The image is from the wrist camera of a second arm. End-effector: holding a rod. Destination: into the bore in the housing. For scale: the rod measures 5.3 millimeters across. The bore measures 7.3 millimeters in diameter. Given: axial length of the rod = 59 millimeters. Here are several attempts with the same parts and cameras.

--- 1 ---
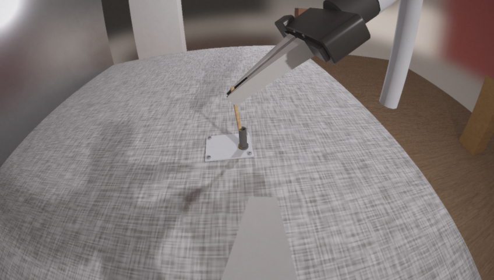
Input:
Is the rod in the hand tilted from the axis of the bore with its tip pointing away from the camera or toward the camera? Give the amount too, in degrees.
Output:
Toward, 10°
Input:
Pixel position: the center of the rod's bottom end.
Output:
(239, 128)
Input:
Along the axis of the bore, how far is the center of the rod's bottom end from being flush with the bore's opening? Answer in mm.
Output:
3.7 mm

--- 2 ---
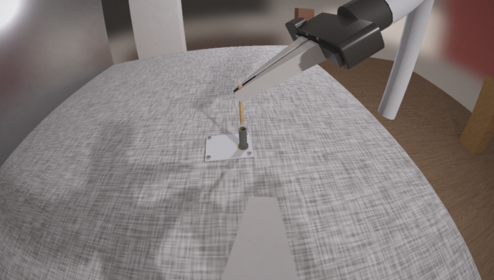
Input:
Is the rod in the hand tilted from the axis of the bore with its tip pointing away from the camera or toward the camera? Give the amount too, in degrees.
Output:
0°
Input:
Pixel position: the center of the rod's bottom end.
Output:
(242, 124)
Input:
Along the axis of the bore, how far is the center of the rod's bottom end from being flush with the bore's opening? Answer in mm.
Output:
8.1 mm

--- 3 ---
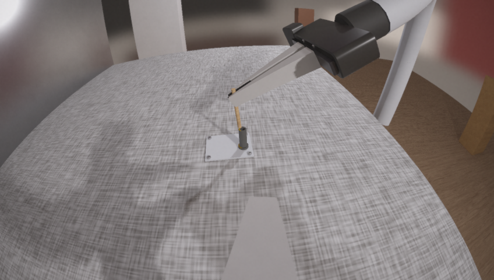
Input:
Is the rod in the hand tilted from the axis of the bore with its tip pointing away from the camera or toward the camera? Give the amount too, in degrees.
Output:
0°
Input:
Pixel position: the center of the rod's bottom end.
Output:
(239, 127)
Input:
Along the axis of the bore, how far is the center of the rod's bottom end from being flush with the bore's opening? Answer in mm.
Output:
3.4 mm

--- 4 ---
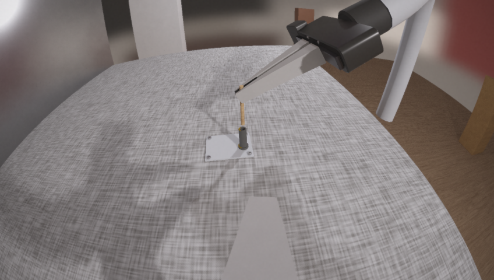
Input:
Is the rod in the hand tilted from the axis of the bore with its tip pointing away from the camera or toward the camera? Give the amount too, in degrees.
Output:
0°
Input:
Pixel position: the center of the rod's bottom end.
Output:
(242, 124)
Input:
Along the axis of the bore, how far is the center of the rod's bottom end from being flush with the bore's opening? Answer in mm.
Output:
5.1 mm
